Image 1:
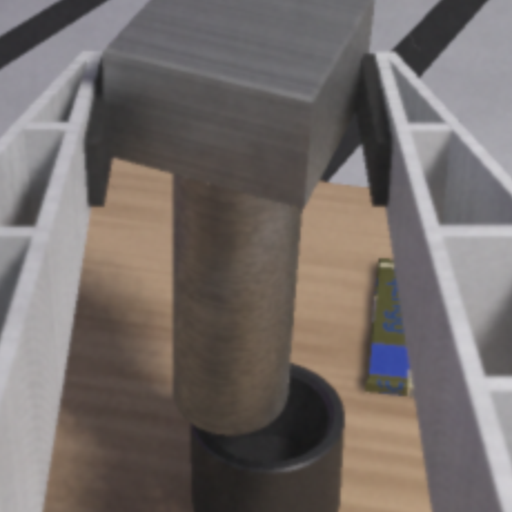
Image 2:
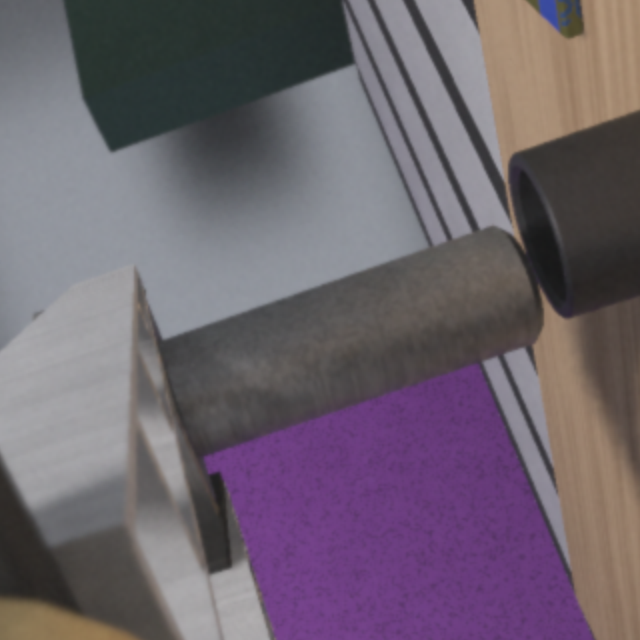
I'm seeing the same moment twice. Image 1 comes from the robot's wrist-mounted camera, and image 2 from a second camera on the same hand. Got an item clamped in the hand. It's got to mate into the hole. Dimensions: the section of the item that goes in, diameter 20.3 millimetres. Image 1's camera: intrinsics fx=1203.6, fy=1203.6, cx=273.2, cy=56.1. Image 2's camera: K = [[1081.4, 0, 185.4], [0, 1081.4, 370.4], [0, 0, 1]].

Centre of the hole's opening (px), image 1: [267, 411]
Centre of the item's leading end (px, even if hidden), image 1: [230, 394]
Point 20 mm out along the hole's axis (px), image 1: [269, 323]
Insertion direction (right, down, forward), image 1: [-0.02, 0.89, 0.46]
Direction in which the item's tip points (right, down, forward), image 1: [-0.05, 0.84, 0.54]
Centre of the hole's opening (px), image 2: [537, 237]
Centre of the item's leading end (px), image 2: [521, 281]
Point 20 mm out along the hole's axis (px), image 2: [414, 278]
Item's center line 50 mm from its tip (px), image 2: [227, 382]
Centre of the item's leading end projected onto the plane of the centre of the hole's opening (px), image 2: [545, 273]
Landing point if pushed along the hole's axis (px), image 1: [230, 411]
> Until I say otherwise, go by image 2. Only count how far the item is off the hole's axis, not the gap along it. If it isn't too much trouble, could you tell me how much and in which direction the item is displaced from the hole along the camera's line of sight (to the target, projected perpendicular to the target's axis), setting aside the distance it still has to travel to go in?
3 mm away from the camera
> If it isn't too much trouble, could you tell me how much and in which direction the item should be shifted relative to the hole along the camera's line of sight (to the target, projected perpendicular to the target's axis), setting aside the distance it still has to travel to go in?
3 mm toward the camera
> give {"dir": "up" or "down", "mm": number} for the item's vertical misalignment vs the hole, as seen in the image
{"dir": "down", "mm": 6}
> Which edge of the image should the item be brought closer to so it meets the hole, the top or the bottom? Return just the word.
top
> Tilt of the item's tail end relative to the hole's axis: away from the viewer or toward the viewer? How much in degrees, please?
Toward, 5°
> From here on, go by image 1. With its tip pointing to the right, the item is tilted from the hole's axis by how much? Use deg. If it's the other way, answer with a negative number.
-2
